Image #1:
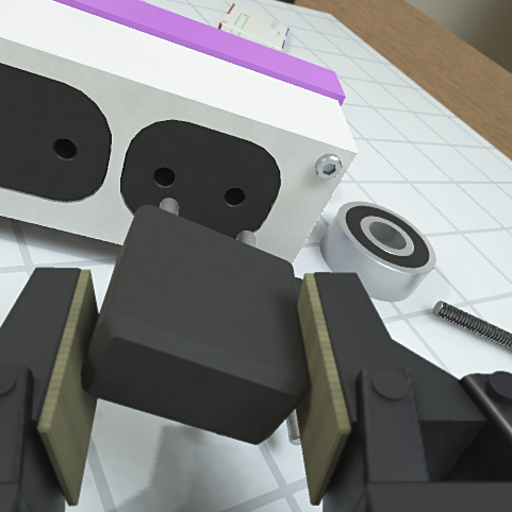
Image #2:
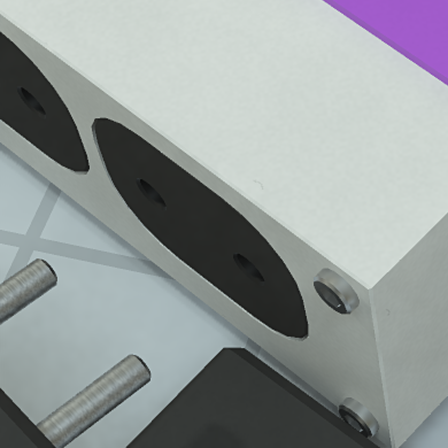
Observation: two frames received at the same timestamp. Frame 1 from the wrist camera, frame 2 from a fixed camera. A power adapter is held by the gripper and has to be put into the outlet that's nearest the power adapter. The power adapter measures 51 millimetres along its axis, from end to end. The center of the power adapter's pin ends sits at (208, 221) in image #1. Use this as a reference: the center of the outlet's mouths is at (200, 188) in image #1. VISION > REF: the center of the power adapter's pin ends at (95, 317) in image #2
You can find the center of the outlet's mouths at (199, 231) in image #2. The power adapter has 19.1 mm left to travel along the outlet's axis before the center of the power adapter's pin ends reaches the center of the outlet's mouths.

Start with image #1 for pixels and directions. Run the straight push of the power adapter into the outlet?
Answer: Not yet. Tilt the power adapter's back end 3 degrees right and 6 degrees farther from the camera, pivoting on its tip. Roll it 6 degrees counterclockwise, as seen from its back end. Move the power adapter 2.2 mm left and 3.4 mm farther from the camera. Then guide it straight in.
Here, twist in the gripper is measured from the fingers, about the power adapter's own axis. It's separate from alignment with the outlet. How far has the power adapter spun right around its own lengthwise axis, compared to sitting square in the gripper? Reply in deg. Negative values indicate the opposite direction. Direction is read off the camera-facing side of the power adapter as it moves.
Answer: 22
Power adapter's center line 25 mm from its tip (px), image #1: (202, 289)
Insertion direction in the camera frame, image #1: [-0.01, -0.73, 0.68]
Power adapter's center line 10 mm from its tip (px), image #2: (31, 363)
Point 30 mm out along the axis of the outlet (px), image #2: (32, 383)
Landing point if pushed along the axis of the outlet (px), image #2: (201, 221)
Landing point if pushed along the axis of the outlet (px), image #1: (208, 176)
